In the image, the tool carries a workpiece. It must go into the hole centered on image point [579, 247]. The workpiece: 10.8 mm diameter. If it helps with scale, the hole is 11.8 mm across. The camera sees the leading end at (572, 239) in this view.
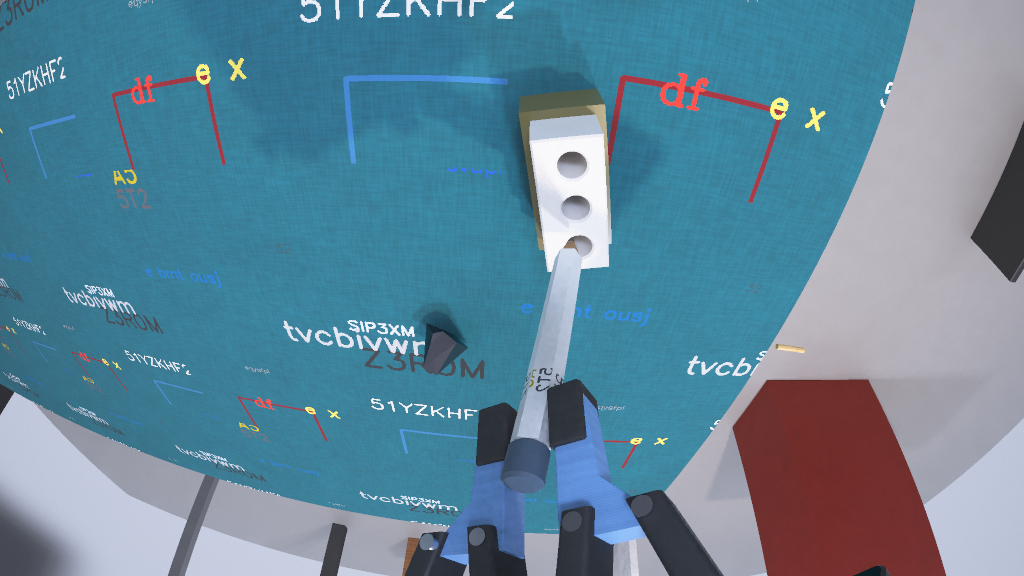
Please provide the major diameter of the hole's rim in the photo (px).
27 px

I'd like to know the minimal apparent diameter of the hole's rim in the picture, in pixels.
22 px

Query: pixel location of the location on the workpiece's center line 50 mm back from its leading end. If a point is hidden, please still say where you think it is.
(556, 319)

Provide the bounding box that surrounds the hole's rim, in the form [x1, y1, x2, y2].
[565, 236, 592, 258]

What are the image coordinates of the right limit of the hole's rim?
(592, 246)

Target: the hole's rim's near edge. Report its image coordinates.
(577, 236)

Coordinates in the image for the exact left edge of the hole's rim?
(565, 249)

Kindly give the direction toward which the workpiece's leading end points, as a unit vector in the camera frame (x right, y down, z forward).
[0.21, -0.61, 0.77]

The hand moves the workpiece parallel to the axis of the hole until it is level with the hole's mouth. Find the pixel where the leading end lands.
(571, 233)

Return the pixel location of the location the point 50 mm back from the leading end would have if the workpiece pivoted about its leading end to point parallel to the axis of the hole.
(580, 325)

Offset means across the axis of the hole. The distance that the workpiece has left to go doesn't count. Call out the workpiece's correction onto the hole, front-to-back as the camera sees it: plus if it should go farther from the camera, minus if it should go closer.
+8 mm

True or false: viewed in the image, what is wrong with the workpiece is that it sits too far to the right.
False

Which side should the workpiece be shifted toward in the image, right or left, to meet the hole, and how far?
Right, 3 mm

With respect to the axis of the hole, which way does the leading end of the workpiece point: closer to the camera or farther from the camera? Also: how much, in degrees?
Farther, 3°

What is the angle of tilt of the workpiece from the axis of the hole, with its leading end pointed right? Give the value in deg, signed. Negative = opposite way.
9

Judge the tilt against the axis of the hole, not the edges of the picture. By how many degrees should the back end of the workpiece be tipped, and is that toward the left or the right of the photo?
9°, toward the right.
